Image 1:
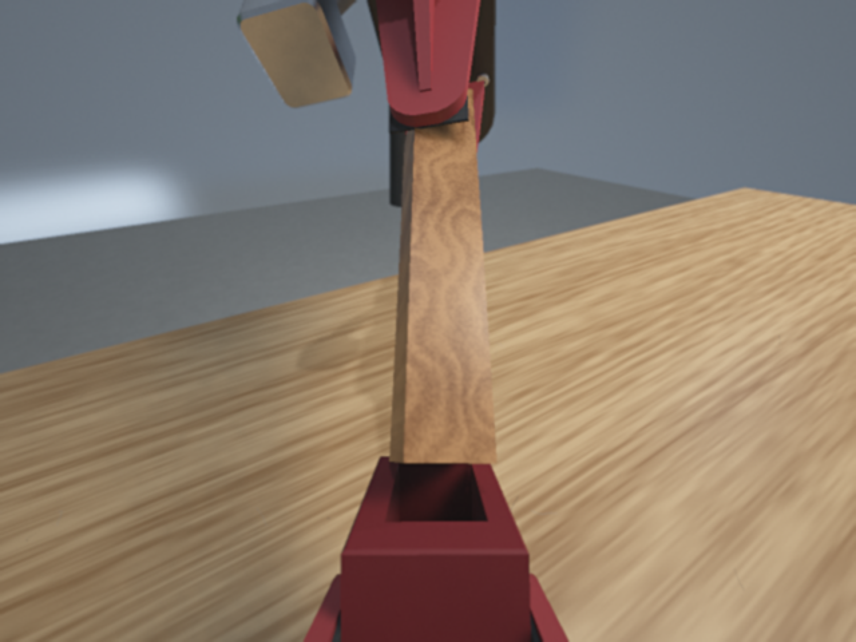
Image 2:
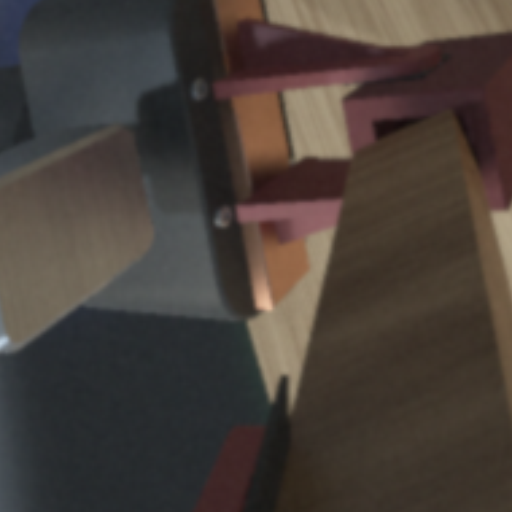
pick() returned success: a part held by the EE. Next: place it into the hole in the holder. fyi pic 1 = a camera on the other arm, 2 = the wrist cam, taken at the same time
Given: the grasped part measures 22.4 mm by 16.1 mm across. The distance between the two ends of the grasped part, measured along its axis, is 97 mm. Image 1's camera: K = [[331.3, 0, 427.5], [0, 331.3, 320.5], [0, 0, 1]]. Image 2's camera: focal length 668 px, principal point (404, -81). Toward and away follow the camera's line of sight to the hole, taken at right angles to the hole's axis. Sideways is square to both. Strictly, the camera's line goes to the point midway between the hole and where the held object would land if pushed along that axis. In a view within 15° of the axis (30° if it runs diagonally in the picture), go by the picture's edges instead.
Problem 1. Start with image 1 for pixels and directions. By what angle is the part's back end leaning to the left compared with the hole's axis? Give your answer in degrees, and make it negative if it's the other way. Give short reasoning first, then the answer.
Tip at (436, 462)
50 mm back along its center line: (435, 248)
If it were straight, that would be at (433, 209)
The difference has a component of 2.6 px to the right
At about 4.41 px/mm, that's 2.6 / 4.41 = 0.6 mm
Its back end leans asin(0.6 / 50) = 1° that way, so its tip points to the left
Final answer: -1
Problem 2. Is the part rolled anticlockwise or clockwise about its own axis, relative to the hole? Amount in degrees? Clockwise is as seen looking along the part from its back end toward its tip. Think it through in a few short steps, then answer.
Across its tip, its midline runs from (395, 461) to (475, 462)
Matched to the hole, that would run from (395, 461) to (477, 462)
So it's rolled about 13° anticlockwise
Final answer: Anticlockwise, 13 degrees
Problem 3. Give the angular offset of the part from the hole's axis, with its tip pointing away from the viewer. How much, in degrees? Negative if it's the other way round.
-22
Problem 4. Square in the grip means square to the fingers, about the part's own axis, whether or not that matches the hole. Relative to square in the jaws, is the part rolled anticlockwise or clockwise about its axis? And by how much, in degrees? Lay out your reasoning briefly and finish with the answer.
Across its tip, its midline runs from (395, 461) to (475, 462)
Square in the fingers, that would run from (396, 461) to (477, 462)
So it's rolled about 22° anticlockwise
Final answer: Anticlockwise, 22 degrees
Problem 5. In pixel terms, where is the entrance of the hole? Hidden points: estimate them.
(435, 487)
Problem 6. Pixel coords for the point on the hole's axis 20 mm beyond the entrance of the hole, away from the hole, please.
(434, 385)
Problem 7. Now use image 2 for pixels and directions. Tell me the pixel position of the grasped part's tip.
(417, 164)
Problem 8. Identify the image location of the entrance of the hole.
(425, 154)
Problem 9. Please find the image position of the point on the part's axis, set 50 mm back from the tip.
(421, 305)
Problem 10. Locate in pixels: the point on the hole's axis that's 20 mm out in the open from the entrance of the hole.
(389, 196)
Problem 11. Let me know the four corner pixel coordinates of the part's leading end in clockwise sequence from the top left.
(353, 150), (451, 108), (482, 178), (384, 220)
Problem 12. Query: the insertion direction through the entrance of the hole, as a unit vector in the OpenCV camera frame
[0.38, -0.07, 0.92]
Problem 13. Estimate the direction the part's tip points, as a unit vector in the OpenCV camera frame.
[0.01, -0.02, 1.00]
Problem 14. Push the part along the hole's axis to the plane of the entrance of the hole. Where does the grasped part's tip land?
(425, 155)
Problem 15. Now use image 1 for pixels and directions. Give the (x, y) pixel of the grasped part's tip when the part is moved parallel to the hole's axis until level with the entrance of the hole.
(436, 487)
